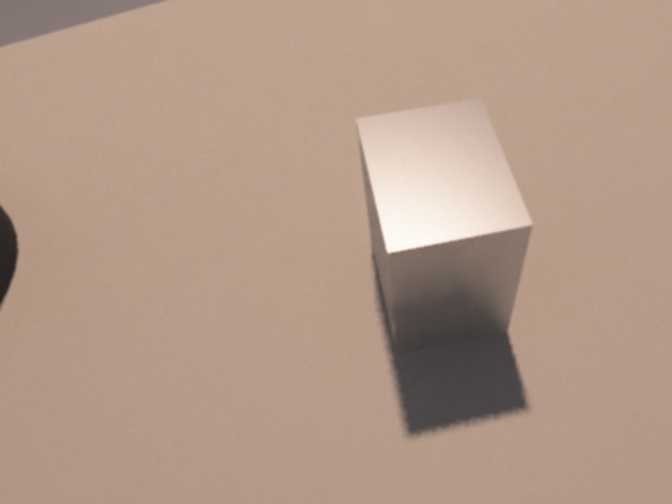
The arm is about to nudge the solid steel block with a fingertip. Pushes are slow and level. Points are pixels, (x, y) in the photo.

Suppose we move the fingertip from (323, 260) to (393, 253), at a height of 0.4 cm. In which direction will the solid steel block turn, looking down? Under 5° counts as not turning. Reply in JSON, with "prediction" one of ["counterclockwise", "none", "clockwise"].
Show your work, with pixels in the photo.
In the photo, it goes mostly right.
The center of mass is at (437, 232). Projected to the push's height, it's at (436, 274).
The push's line passes above the center of mass.
Pushing right, above the center of mass, turns it clockwise.
Answer: {"prediction": "clockwise"}
